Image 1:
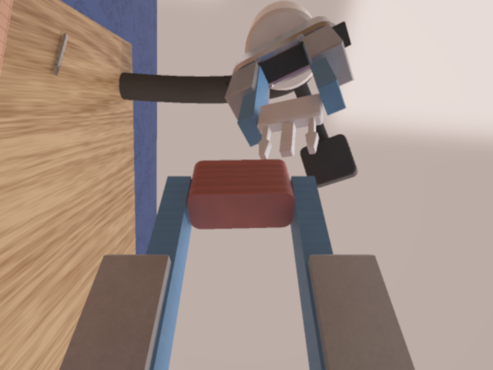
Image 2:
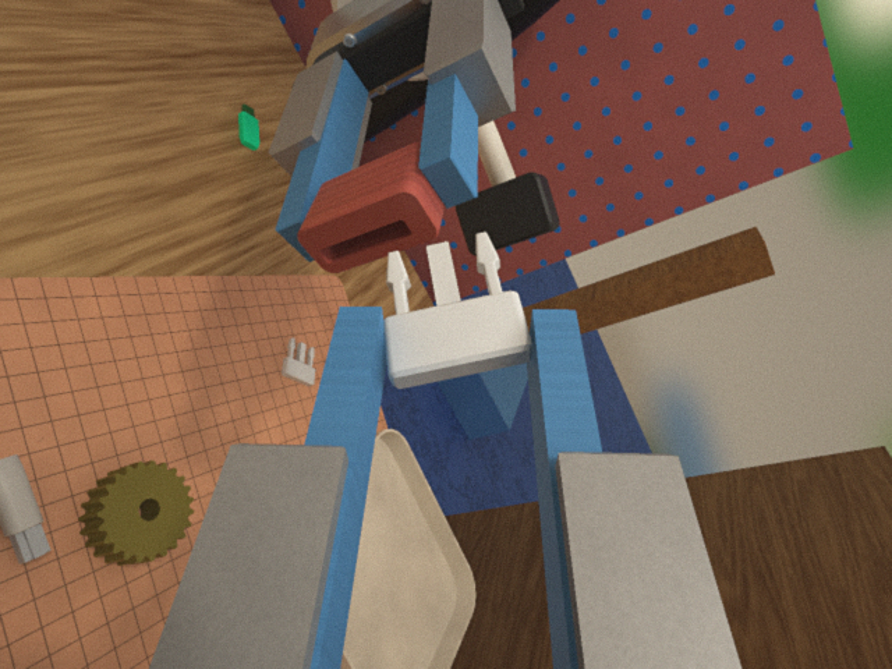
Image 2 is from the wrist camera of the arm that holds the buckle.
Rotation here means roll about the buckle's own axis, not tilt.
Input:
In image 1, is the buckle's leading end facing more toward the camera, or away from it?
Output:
Toward
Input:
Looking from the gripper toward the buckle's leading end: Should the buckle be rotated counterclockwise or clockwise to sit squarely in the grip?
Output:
Clockwise
